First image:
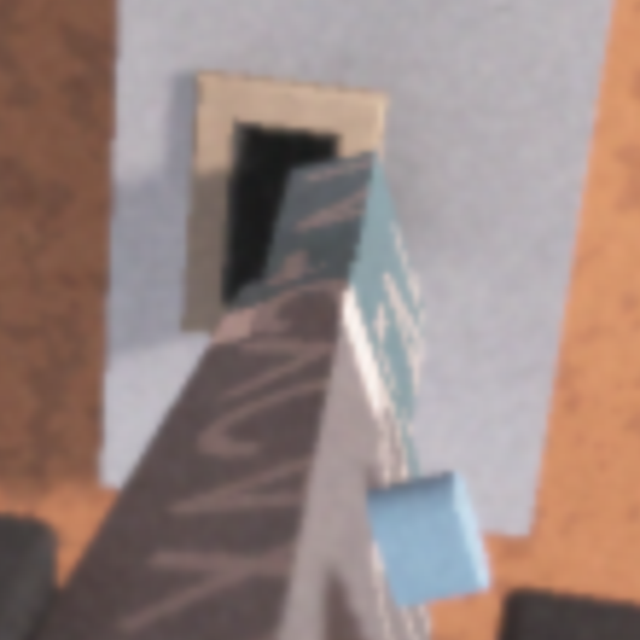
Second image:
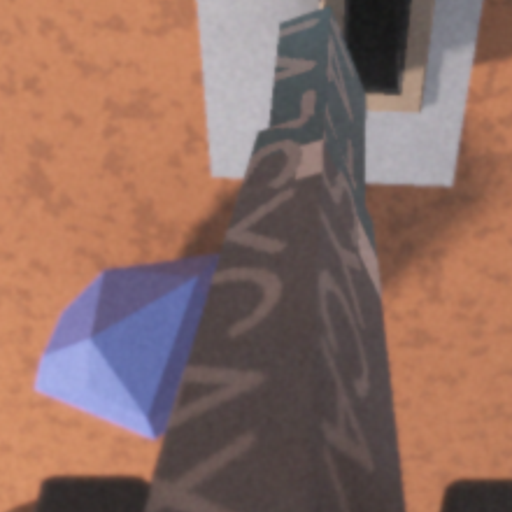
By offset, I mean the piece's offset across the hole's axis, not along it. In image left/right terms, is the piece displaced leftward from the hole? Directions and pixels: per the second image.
Yes

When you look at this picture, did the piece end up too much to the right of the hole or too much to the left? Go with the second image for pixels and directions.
left

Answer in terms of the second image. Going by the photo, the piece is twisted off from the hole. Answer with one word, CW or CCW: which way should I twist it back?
CW

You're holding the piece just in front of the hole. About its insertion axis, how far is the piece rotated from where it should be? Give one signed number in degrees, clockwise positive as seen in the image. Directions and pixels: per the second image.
-22°
